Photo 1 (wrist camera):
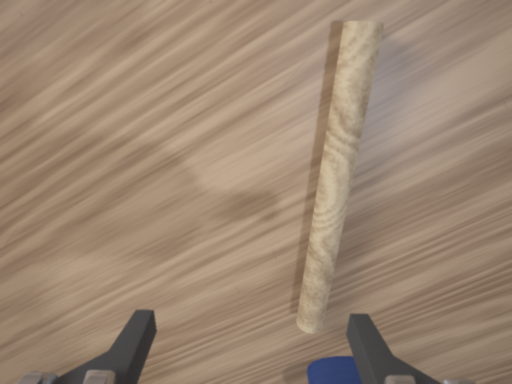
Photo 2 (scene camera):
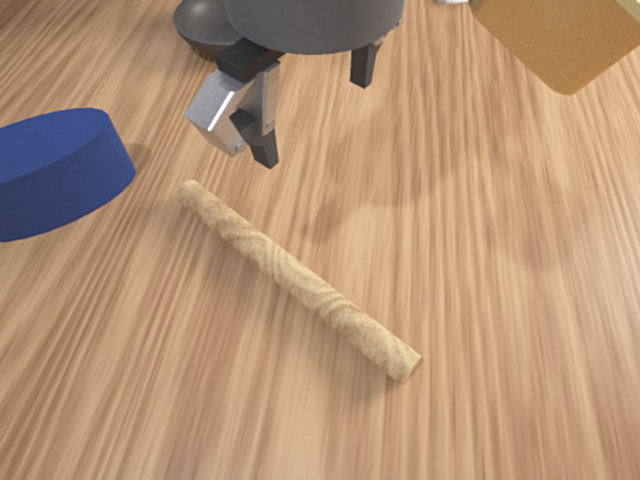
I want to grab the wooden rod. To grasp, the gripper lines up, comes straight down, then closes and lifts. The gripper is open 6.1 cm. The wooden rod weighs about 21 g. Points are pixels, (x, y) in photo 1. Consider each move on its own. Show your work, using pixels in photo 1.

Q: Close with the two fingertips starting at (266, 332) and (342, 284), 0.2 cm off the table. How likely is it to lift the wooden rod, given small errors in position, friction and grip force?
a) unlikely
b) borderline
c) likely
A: Way in: clear.
The fingers overlap it by 1.4 cm from their tips.
They meet a corner or a slope.
That's too steep for friction to hold.
Answer: a

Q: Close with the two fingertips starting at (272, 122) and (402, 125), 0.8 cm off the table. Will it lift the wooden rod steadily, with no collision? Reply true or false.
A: Way in: clear.
The fingers overlap it by 0.8 cm from their tips.
Width at the pads: 1.5 cm
Once gripped, the pads press on it about 5° from head-on.
Weight: about 21 g
Center of mass: (331, 203), 4.1 cm horizontally from the middle of where it's gripped
The pads can hold that.
Answer: true

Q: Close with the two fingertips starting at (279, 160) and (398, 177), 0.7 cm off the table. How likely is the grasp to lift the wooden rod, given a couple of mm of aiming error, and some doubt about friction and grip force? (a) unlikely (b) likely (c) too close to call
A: Way in: clear.
The fingers overlap it by 0.9 cm from their tips.
Width at the pads: 1.6 cm
Once gripped, the pads press on it head-on.
Weight: about 21 g
Center of mass: (331, 203), 1.9 cm horizontally from the middle of where it's gripped
The pads can hold that.
Answer: b

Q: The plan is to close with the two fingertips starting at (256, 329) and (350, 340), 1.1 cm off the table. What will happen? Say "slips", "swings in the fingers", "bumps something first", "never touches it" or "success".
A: Way in: clear.
Between the pads: nothing. They close 0.3 cm to the side of it.
Answer: never touches it

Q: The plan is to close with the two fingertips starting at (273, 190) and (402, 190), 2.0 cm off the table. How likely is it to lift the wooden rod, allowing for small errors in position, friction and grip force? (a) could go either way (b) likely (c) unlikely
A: Way in: clear.
Between the pads: nothing. They close 0.4 cm short of it.
Answer: c
